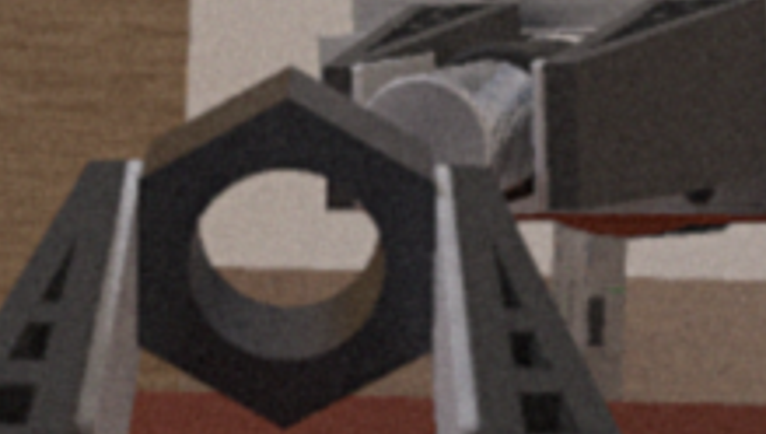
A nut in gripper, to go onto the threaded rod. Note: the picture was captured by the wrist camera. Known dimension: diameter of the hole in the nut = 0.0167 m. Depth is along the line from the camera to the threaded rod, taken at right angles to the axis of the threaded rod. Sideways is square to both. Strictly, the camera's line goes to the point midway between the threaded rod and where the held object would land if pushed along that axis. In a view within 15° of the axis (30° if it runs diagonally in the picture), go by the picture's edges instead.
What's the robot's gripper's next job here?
Swing the nut's rear end 15° toward the top of the picture and 14° further from the camera, pivoting on its leading end. Move the nut 2.6 mm toward the top of the picture and 5.4 mm nearer to the camera. Then push it straight on.
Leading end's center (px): [289, 219]
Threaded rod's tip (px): [420, 147]
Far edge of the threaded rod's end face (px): [359, 168]
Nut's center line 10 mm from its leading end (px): [287, 252]
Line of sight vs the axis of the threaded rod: 16°
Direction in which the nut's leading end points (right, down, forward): [0.01, -0.13, 0.99]
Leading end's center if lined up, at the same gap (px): [331, 175]
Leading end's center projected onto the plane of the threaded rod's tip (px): [383, 186]
